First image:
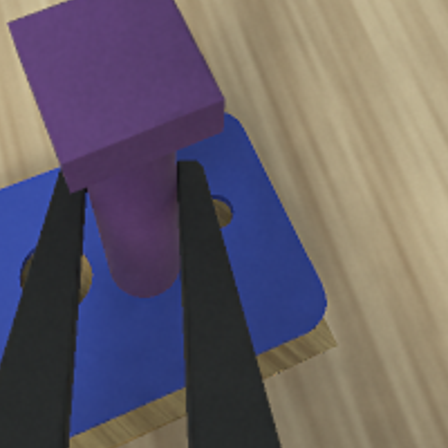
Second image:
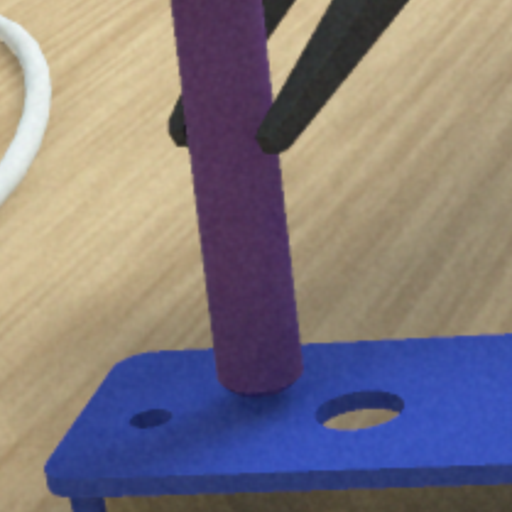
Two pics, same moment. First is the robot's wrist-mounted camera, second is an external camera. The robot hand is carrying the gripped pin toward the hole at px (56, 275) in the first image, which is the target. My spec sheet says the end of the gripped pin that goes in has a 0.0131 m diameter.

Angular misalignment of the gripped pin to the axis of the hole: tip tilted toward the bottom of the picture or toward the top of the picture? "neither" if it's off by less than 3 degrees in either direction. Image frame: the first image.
neither

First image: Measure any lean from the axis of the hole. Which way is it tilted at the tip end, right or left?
right

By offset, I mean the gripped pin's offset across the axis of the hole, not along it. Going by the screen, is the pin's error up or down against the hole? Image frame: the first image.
The error is up on the screen.

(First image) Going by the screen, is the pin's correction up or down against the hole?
The correction is down on the screen.
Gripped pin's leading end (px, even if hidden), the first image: [145, 263]
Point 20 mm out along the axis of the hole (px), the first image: [48, 243]
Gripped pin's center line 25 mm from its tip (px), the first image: [137, 217]
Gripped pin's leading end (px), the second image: [261, 382]
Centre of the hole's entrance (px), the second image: [359, 409]
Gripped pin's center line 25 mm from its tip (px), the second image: [243, 228]
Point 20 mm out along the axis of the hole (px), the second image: [340, 282]
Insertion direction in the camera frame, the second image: [0.15, 0.96, 0.23]
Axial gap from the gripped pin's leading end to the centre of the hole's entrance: 3 mm
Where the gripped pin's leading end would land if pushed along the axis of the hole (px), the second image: [264, 400]
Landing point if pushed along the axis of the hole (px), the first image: [144, 267]

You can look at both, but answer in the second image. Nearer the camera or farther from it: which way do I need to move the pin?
Nearer the camera.

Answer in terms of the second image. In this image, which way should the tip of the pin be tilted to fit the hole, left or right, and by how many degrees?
Right, 2 degrees
